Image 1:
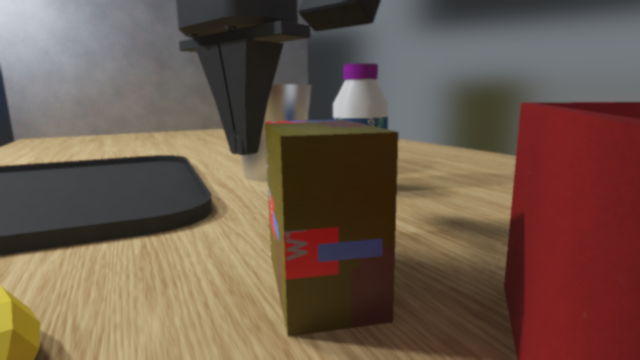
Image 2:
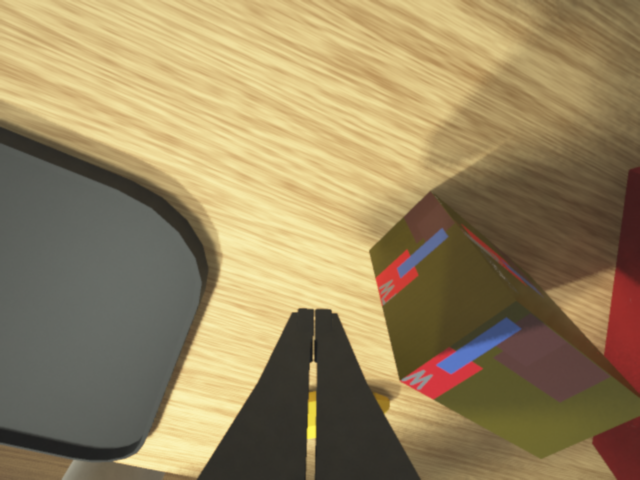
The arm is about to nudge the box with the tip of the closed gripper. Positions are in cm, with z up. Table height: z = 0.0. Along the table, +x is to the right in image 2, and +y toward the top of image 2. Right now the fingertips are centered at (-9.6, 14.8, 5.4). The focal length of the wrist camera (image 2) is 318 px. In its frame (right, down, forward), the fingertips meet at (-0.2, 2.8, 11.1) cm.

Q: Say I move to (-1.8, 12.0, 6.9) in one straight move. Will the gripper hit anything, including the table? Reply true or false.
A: true
